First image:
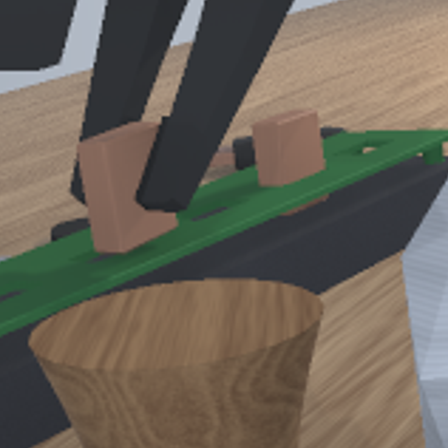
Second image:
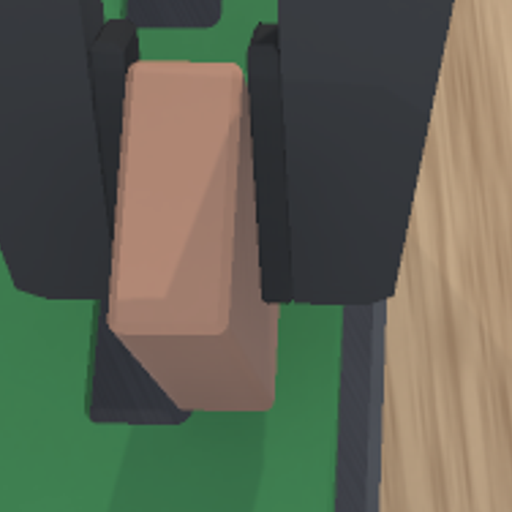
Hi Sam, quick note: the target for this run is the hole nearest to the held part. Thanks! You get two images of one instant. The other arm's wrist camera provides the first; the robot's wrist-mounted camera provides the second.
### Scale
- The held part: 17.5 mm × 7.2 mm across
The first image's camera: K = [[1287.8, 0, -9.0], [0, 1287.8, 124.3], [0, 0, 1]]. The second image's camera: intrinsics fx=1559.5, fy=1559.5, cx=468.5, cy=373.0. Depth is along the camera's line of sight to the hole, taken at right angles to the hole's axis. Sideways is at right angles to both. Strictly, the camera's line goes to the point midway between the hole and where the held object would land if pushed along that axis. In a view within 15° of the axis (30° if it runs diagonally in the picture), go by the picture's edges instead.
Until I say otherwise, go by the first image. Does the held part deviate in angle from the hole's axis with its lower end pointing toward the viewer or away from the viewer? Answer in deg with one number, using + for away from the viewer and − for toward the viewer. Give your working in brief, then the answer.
If it were straight, the held part would be seen about 77° from end-on
It's seen about 75° from end-on
Its tail end leans 77 - 75 = 2° toward the viewer, so its lower end points away from the viewer
Answer: 2
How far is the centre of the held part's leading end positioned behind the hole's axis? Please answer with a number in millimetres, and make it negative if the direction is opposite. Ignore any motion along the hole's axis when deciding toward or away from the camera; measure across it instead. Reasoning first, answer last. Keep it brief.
The first image: lower end at [137, 240], hole at [111, 249]
The second image: lower end at [231, 296], hole at [147, 305]
Let g be the gap along the axis, d the offset away from the first image's camera, and s the offset to the right in the first image
s ≈ 5.1 mm
In the first image it looks 0.9 mm out along the axis: 0.98 g + 0.22 d = 0.9
In the second image it looks -2.7 mm out along the axis: 0.39 g + 0.91 d + 0.1 s = -2.7
Solving: g = 1.9 mm, d = -4.3 mm
Answer: -4.3
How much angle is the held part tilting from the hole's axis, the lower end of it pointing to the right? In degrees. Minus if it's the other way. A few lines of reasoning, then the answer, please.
Lower end at [137, 240]
20 mm back along its center line: [119, 138]
If it were straight, that would be at [121, 137]
The difference has a component of 2.9 px to the left
At about 5.34 px/mm, that's 2.9 / 5.34 = 0.5 mm
Its tail end leans asin(0.5 / 20) = 1° that way, so its lower end points to the right
Answer: 1
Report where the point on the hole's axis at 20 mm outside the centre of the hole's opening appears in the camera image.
[96, 148]
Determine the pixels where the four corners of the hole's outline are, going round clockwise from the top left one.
[65, 260], [125, 236], [157, 237], [96, 262]
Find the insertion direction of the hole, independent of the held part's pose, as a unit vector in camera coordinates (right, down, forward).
[0.16, 0.98, 0.11]
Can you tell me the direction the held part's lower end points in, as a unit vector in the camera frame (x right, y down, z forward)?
[0.19, 0.97, 0.15]
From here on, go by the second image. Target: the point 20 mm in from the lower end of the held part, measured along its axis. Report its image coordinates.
[178, 199]
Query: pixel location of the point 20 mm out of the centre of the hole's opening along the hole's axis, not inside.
[78, 198]
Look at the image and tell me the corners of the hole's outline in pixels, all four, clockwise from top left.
[103, 190], [208, 191], [192, 424], [82, 423]
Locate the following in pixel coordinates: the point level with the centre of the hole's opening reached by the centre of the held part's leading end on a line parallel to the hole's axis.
[235, 304]
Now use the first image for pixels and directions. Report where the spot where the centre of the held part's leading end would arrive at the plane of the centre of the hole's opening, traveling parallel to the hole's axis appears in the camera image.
[138, 250]
